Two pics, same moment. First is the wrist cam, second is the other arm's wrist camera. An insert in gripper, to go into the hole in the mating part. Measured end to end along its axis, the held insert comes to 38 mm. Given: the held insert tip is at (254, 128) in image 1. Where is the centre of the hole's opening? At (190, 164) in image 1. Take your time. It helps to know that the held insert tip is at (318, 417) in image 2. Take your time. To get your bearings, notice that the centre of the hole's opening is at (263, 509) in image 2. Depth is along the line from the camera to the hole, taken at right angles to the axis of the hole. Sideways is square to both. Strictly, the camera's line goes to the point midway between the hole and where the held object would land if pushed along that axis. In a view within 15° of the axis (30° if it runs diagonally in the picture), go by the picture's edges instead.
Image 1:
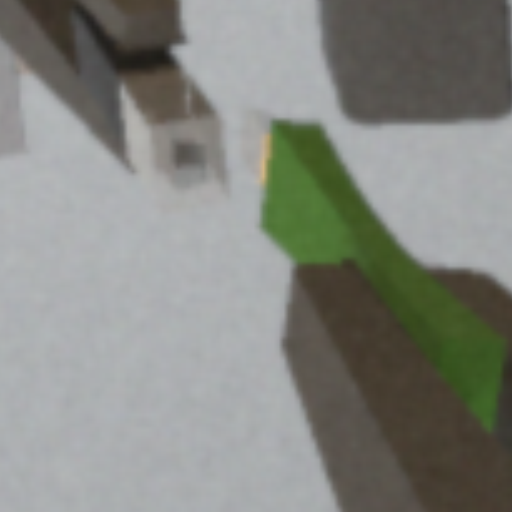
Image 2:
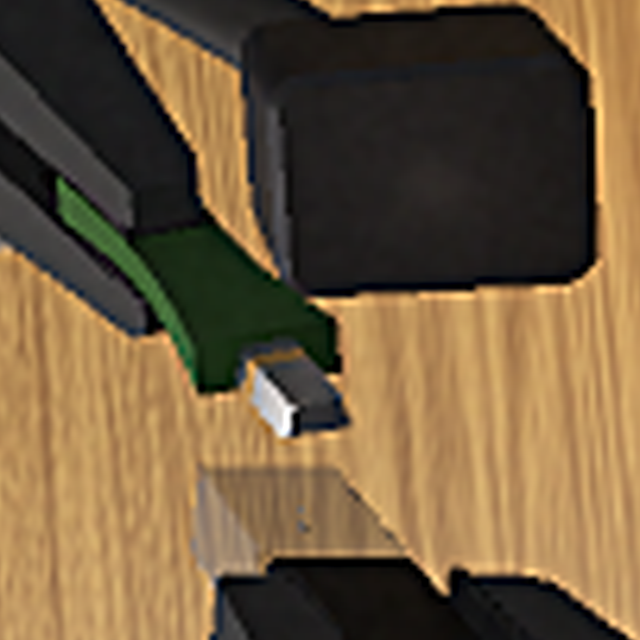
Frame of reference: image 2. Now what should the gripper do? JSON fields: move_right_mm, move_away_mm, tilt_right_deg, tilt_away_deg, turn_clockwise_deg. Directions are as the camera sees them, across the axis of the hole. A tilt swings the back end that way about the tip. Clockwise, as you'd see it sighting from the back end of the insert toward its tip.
{"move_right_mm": -6.2, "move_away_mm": 1.5, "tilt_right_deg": 0, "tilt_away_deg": -1, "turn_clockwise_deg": -11}
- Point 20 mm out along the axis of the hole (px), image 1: (275, 293)
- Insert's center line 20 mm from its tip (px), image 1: (348, 252)
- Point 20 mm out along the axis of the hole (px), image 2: (151, 360)
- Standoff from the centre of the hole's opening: 0.22 cm
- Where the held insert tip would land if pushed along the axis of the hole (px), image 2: (333, 435)
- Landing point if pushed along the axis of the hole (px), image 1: (245, 116)
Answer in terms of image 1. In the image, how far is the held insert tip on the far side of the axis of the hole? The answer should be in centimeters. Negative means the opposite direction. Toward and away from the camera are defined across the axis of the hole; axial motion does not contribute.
-0.12
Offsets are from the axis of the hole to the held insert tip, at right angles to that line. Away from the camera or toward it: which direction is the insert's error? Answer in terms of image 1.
Toward the camera.
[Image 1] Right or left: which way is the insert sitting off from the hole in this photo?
right
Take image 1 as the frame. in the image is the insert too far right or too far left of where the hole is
too far right
